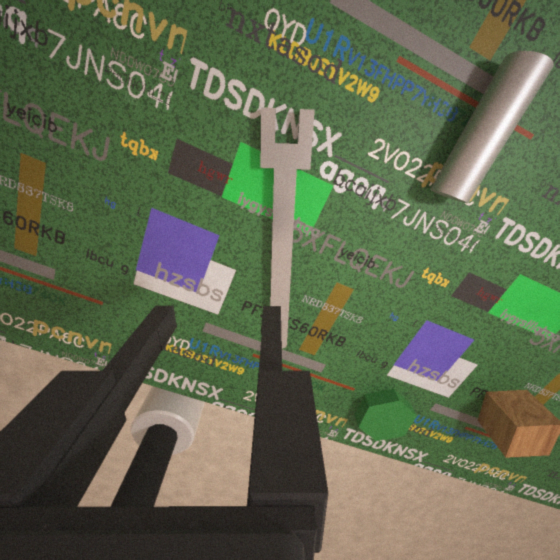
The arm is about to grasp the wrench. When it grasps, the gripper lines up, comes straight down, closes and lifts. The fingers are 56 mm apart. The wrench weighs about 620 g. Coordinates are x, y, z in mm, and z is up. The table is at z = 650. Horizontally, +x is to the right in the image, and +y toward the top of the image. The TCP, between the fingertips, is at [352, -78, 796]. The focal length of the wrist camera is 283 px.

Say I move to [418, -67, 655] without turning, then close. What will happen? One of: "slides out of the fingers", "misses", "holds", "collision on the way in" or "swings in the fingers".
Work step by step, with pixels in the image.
Open fingertips: [278, 239] and [330, 239]
Their height above the table: 5 mm
Way in: a finger hits the wrench at [278, 233].
Answer: collision on the way in

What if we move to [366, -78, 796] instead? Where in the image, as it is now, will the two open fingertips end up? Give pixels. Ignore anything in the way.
[198, 315] and [286, 316]

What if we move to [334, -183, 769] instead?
[182, 403] and [246, 403]

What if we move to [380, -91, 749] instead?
[231, 299] and [301, 299]

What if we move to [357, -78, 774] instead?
[193, 299] and [272, 300]

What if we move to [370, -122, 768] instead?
[218, 345] and [289, 345]

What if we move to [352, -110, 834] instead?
[161, 401] and [261, 401]

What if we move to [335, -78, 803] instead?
[144, 321] and [235, 322]

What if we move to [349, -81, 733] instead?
[196, 280] and [262, 280]
